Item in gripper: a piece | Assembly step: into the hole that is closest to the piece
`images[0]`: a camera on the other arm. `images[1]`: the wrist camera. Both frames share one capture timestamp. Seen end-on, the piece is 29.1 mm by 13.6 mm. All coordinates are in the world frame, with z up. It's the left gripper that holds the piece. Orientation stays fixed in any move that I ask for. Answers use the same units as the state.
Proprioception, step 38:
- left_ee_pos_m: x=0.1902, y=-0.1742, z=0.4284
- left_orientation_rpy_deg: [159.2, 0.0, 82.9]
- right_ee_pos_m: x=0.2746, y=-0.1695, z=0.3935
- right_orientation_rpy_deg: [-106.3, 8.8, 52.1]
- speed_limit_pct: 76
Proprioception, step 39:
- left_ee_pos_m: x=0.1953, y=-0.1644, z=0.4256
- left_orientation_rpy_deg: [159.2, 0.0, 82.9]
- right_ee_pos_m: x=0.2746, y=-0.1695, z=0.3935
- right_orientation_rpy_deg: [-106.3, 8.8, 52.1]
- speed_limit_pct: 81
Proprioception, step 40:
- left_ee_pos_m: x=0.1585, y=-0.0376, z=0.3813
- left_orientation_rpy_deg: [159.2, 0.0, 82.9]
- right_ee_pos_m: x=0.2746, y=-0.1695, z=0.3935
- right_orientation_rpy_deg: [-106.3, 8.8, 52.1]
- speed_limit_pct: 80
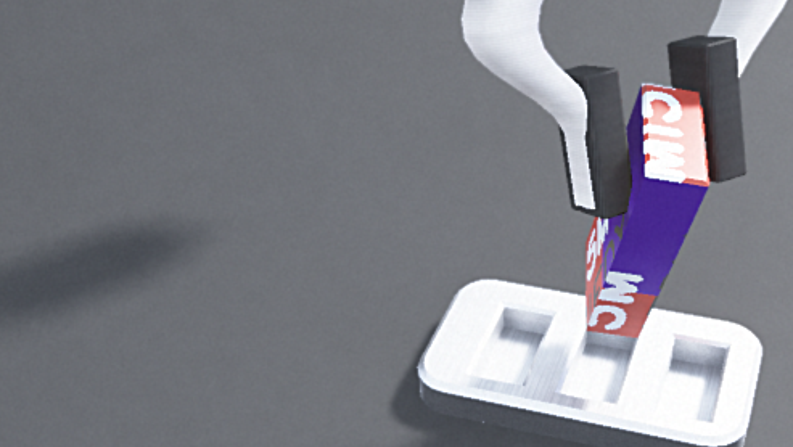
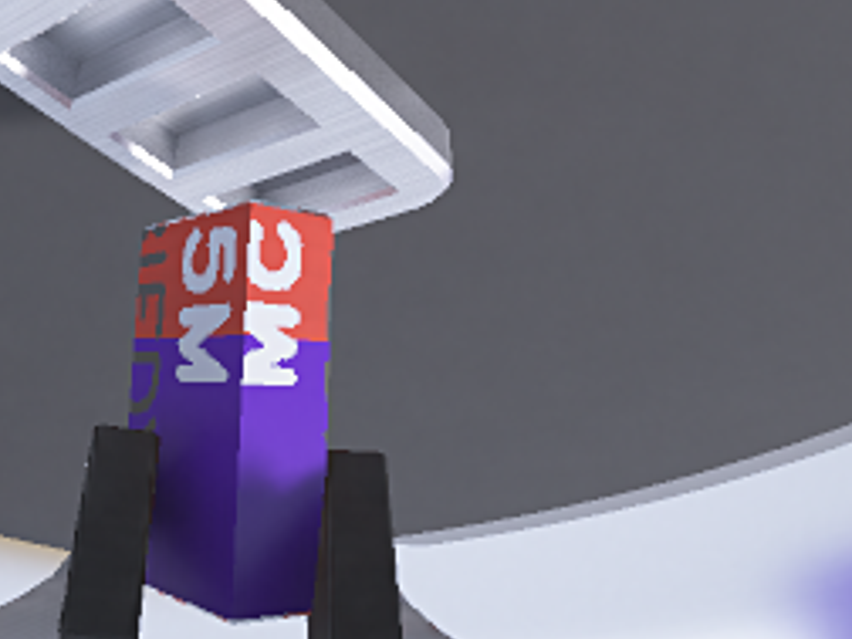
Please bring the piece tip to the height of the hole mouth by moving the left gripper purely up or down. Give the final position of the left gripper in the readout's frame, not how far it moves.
x=0.1585, y=-0.0376, z=0.3635

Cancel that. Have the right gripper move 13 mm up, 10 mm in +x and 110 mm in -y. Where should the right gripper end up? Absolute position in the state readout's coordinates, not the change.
x=0.2846, y=-0.2795, z=0.4065
